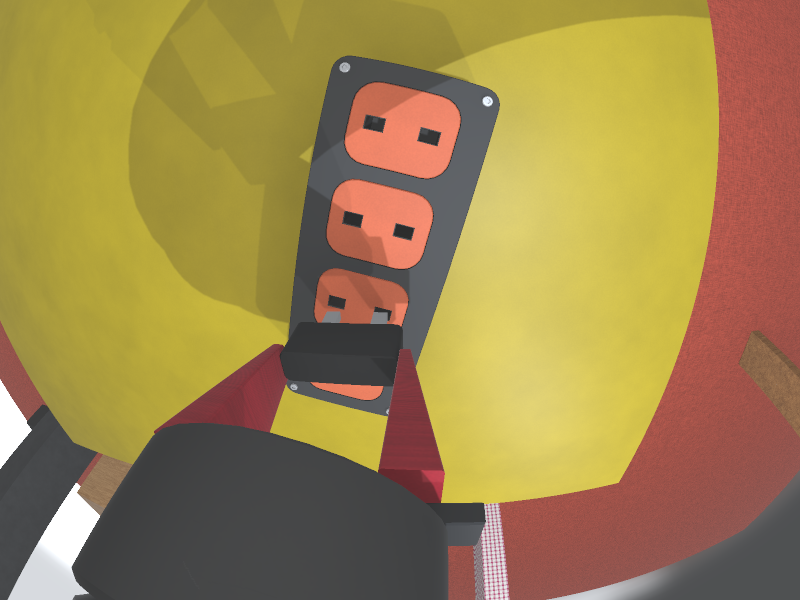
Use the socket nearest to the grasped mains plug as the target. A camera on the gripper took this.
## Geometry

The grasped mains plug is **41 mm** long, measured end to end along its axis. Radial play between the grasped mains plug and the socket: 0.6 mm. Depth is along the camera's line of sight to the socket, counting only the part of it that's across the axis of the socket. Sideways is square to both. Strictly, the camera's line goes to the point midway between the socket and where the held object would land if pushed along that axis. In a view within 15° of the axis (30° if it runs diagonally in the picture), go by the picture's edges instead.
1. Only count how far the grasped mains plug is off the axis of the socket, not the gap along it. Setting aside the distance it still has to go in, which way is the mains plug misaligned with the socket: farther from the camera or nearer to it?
Farther
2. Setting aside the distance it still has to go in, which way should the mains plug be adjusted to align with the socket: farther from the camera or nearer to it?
Nearer
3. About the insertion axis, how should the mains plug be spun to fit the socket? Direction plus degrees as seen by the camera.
CW 15.2°
